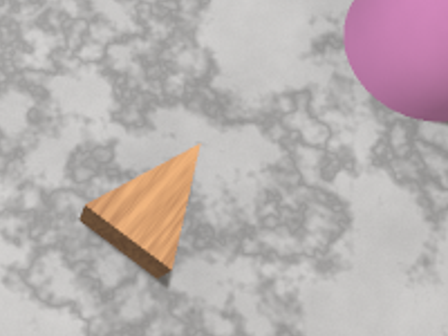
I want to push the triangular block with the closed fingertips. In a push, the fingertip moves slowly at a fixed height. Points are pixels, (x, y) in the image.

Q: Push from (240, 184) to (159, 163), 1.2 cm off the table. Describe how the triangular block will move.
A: It slides, and turns counterclockwise by about 15° (seen from above).
